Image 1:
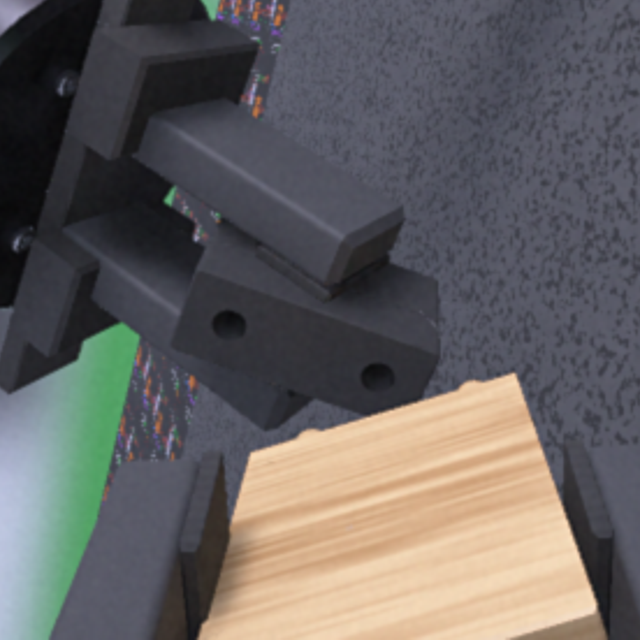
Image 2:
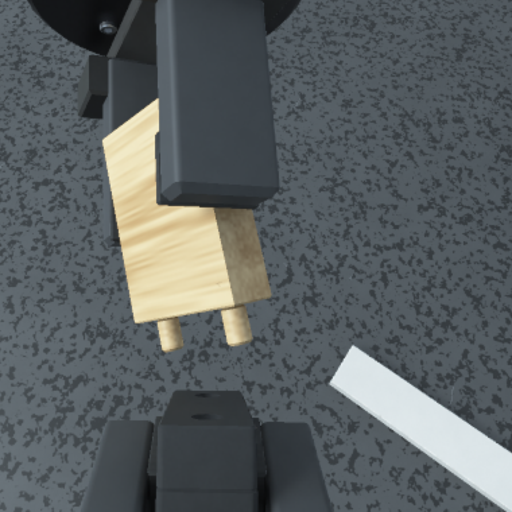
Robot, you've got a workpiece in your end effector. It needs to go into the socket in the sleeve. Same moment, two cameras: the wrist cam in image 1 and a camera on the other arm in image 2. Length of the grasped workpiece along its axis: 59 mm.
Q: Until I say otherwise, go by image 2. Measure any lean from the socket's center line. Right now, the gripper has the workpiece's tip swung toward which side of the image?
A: Right
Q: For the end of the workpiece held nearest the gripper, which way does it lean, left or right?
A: left
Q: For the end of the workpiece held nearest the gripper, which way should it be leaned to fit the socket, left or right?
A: right
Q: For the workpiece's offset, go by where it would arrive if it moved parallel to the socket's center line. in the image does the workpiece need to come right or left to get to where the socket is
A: right
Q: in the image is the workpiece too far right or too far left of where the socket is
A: too far left
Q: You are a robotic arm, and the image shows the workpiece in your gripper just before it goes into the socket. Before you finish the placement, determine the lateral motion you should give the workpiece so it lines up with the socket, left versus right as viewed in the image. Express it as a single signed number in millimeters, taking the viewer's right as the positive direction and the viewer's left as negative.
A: +0.7 mm
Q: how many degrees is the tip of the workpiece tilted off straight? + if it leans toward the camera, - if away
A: -1.9°
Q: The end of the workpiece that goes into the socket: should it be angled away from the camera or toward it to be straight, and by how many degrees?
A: Toward the camera, 1.9°
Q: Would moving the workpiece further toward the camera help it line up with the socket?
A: Yes
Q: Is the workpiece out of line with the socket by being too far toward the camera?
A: No
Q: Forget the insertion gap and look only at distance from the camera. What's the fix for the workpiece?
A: Move it toward the camera.
